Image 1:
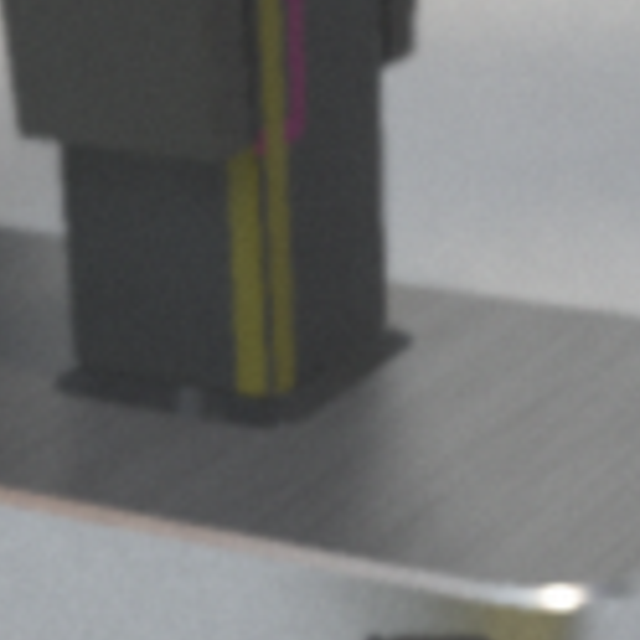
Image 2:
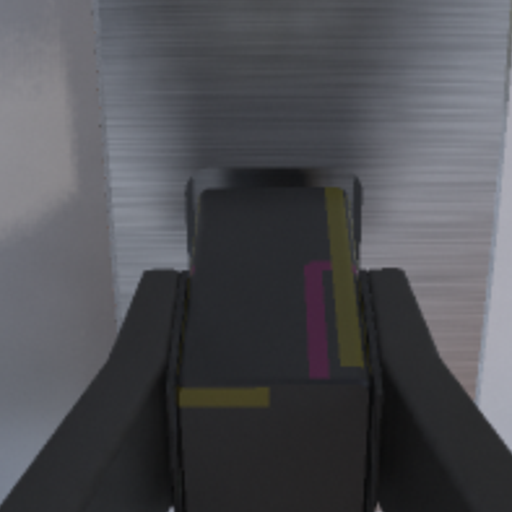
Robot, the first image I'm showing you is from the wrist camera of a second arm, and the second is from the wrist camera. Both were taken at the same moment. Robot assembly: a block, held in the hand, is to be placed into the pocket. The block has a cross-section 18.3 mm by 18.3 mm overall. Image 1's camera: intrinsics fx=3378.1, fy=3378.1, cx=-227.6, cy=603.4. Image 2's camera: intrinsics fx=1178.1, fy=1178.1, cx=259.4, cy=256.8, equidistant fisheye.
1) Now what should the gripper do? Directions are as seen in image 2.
It's lined up and straight, so guide it straight in.
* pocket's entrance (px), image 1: [233, 361]
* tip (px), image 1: [231, 344]
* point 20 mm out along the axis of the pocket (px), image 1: [220, 110]
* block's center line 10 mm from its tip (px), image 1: [225, 220]
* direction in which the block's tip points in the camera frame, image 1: [0.10, 0.90, 0.42]
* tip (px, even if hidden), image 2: [274, 252]
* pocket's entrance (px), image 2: [274, 245]
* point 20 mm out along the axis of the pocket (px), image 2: [274, 332]
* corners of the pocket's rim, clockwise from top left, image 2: [183, 168], [363, 166], [357, 318], [190, 319]
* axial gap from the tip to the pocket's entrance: 1.3 mm
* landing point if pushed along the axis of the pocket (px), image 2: [274, 246]
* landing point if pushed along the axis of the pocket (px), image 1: [232, 361]
